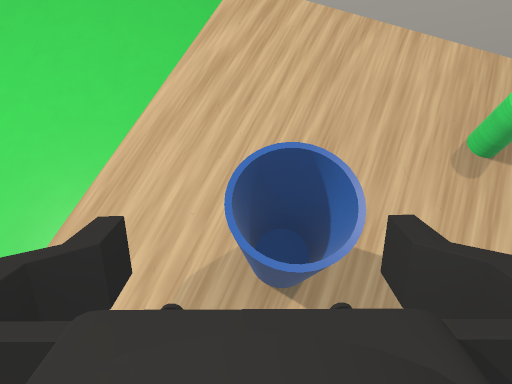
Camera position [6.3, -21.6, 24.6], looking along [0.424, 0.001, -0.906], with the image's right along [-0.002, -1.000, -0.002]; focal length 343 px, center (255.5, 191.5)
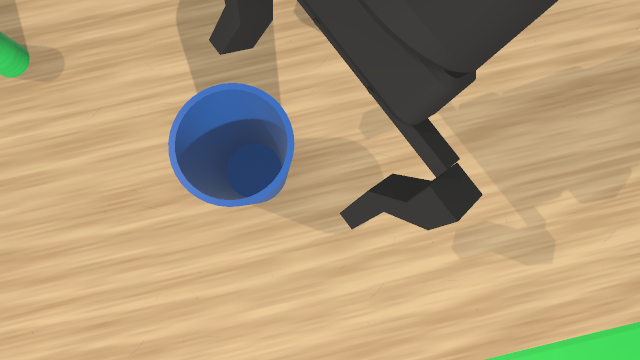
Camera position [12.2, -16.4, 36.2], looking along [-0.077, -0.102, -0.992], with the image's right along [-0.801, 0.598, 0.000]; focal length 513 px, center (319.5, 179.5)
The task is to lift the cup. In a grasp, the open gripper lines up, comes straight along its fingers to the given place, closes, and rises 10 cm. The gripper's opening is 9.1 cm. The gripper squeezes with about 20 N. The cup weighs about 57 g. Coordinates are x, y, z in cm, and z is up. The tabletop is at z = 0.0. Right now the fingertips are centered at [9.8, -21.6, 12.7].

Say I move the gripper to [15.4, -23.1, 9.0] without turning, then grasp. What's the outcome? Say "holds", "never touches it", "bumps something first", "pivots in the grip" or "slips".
holds

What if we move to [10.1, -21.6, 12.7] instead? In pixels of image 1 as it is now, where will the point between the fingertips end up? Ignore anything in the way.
[256, 235]

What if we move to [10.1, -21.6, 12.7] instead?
[256, 237]

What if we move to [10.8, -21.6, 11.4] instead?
[256, 229]

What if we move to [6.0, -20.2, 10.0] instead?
[218, 363]

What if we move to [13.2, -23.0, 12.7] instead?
[291, 162]

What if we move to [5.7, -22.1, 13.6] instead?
[272, 375]
